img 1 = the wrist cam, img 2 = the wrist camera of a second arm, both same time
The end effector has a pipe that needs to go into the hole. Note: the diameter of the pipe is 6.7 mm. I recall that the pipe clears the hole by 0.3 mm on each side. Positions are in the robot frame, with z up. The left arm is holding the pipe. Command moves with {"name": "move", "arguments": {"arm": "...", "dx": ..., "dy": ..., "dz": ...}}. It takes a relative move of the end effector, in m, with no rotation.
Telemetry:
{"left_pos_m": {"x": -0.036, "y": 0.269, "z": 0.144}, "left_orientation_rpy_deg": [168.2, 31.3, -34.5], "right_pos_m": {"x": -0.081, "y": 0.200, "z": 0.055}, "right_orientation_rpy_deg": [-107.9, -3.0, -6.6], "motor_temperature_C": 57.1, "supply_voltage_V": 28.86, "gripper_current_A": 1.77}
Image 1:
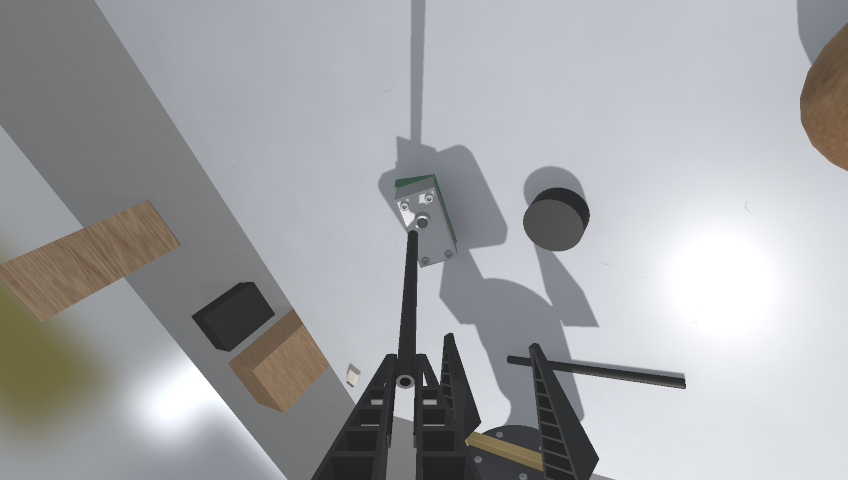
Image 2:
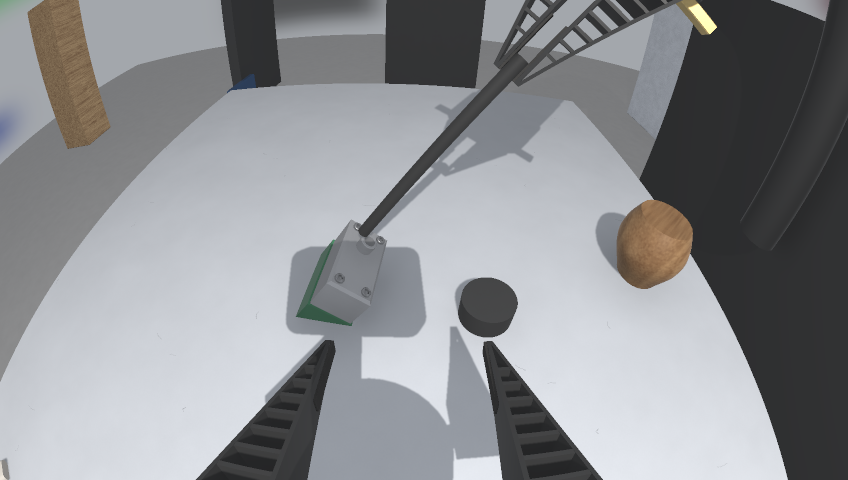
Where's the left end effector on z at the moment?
0.144 m
